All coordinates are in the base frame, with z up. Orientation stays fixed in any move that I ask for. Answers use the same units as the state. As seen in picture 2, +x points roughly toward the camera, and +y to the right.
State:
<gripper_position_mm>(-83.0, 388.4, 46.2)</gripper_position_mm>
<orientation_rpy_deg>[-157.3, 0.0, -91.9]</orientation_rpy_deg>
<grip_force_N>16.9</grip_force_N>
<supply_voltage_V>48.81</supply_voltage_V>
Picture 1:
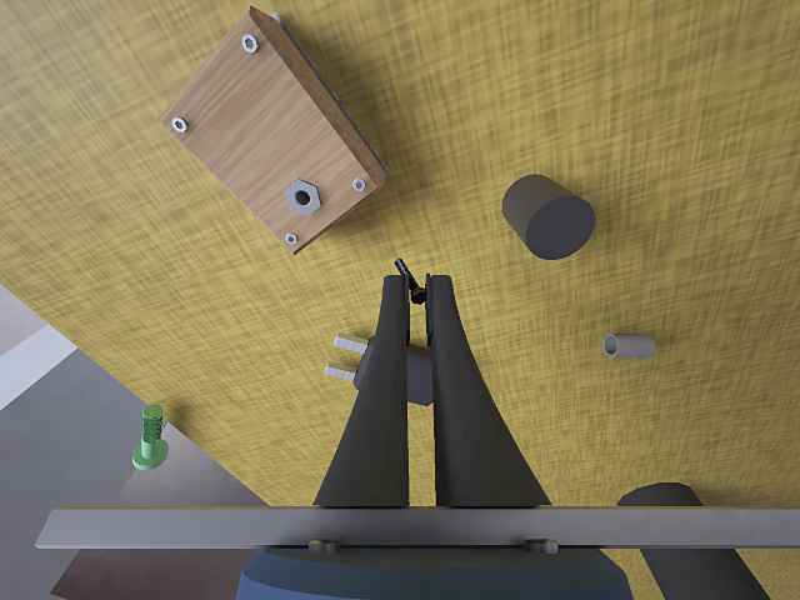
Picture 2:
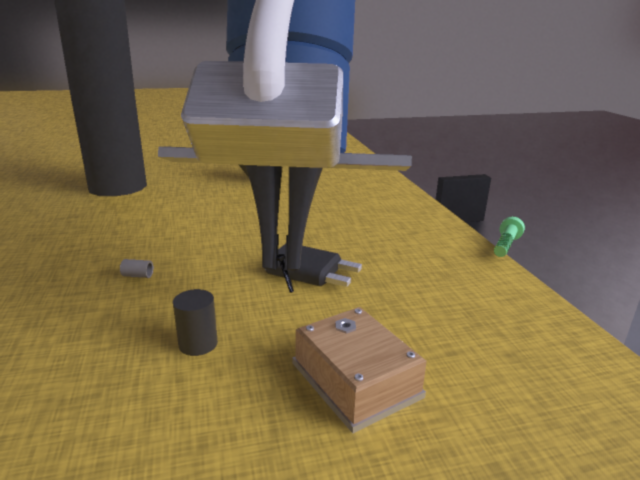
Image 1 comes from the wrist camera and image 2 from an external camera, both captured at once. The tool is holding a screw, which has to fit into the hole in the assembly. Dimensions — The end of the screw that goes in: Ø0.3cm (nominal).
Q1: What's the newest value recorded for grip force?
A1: 16.9 N

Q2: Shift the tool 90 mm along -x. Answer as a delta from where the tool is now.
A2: (-90.0, 0.0, 0.0)

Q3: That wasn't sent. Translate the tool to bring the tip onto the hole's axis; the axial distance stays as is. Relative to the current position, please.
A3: (20.6, 30.3, 0.0)
